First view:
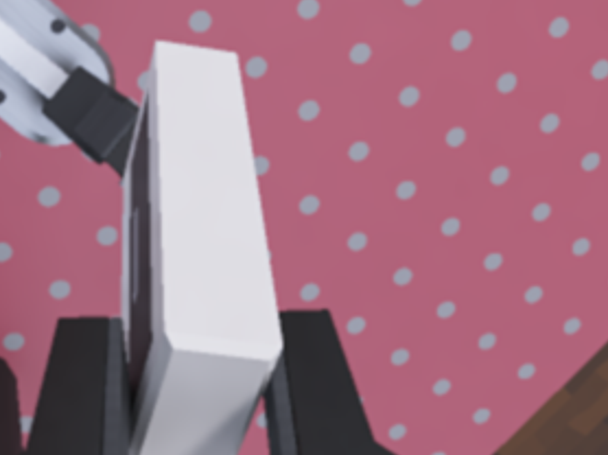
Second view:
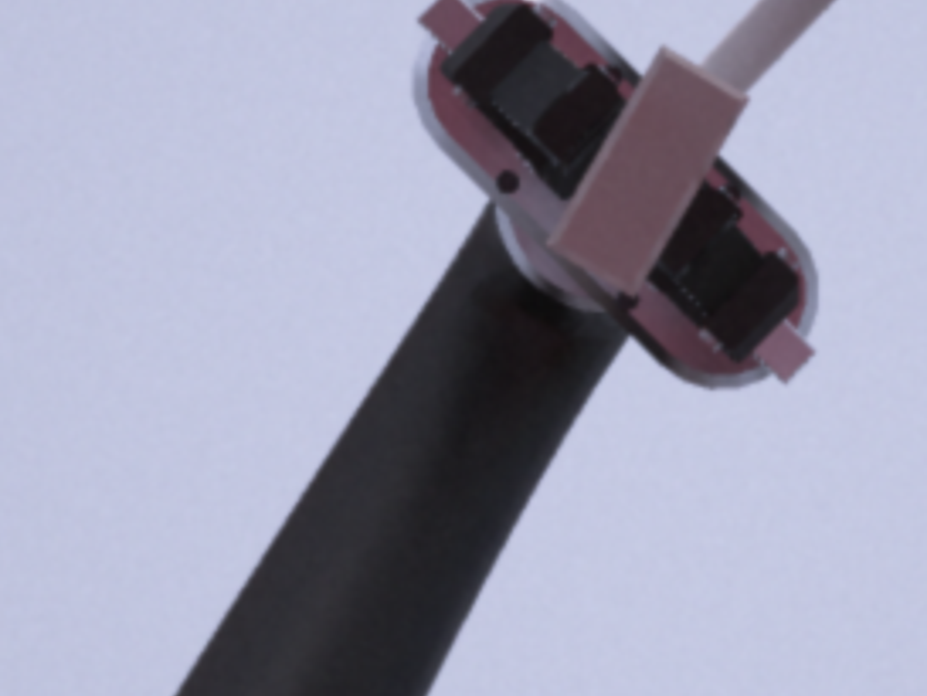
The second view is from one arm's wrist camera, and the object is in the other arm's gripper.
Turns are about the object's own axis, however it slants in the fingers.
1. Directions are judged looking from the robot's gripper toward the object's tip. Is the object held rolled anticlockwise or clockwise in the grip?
Clockwise
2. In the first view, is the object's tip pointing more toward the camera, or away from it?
Away
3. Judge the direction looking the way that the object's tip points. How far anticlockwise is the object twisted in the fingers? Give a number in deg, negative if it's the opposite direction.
-14
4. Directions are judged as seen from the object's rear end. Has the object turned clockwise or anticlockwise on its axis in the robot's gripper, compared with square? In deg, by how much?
Clockwise, 14°
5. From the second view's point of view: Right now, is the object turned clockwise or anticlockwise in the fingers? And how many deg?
Anticlockwise, 14°
